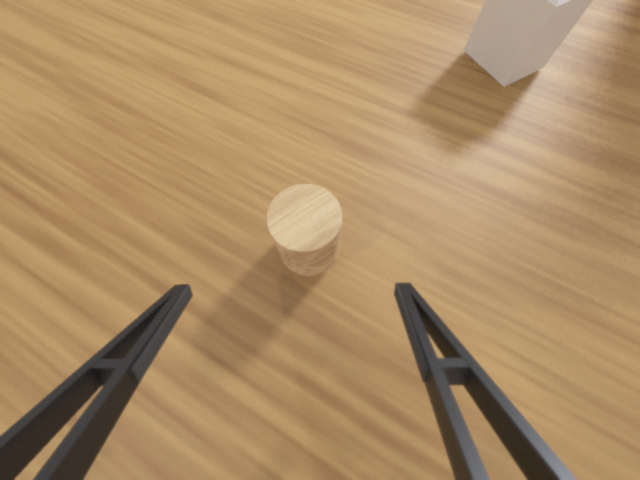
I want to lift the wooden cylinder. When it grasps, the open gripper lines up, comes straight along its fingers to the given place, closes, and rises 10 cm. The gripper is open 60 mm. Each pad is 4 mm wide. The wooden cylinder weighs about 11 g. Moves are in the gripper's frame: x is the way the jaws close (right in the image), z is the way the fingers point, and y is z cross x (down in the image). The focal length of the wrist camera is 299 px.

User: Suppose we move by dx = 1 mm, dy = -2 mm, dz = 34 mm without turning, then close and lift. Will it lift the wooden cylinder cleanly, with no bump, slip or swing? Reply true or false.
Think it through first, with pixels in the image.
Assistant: Open fingertips: (227, 233) and (380, 231)
Their height above the table: 19 mm
Way in: clear.
The fingers overlap it by 17 mm from their tips.
Width at the pads: 26 mm
Once gripped, the pads press on it head-on.
Weight: about 11 g
Center of mass: (307, 233)
The pads can hold that.
Answer: true

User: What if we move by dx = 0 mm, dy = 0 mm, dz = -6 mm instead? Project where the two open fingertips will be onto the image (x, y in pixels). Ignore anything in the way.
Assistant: (182, 304) and (399, 302)

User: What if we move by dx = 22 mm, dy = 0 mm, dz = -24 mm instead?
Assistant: (245, 354) and (514, 353)

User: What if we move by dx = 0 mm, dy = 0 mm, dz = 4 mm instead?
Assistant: (196, 282) and (392, 281)

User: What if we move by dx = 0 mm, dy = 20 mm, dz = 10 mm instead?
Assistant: (214, 318) and (383, 318)

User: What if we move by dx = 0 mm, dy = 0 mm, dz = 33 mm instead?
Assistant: (223, 238) and (376, 236)

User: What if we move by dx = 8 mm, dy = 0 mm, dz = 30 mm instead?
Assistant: (242, 241) and (398, 239)
